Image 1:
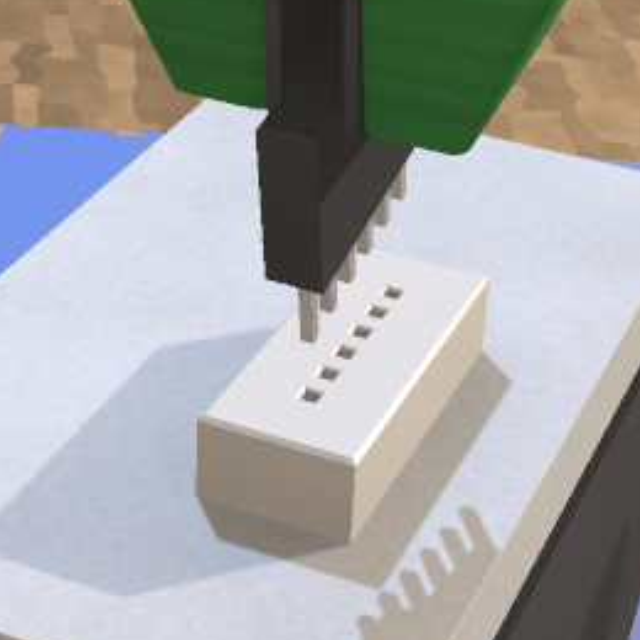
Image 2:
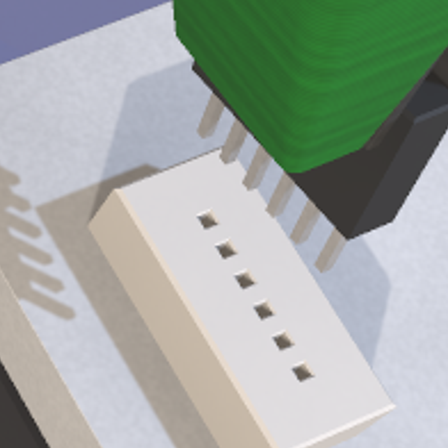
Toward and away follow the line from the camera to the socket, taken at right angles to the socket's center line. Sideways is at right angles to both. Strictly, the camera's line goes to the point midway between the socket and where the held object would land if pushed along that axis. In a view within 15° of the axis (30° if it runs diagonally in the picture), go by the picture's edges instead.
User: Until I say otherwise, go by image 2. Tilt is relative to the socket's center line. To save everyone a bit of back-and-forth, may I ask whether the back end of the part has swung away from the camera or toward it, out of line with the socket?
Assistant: Away

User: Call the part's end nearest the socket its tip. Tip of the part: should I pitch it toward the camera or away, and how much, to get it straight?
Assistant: Away, 3.8°

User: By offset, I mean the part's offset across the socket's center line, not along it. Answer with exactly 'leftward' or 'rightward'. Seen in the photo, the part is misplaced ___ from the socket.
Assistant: leftward

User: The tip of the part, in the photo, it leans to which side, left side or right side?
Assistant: right

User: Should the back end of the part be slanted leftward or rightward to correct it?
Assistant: It should be slanted rightward.
